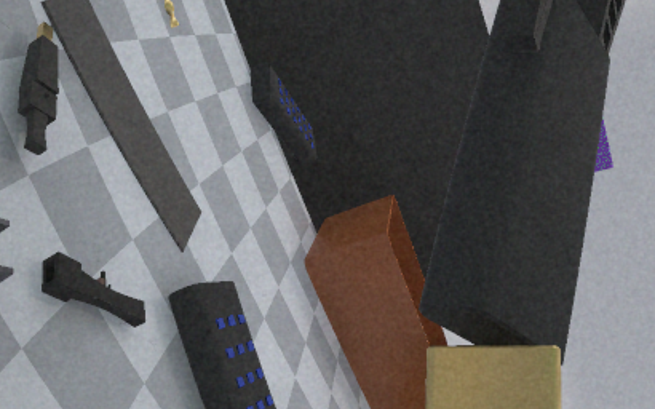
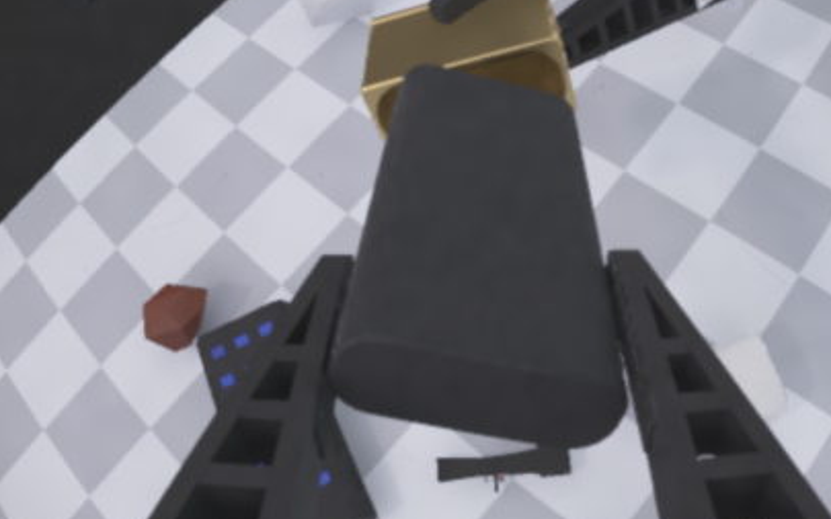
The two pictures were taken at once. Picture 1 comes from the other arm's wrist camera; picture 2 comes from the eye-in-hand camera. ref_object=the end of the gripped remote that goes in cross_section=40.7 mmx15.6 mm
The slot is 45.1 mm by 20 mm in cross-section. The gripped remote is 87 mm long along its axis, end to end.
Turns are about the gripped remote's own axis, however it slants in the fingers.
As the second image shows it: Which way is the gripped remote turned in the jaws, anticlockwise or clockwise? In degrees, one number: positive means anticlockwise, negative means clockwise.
-15
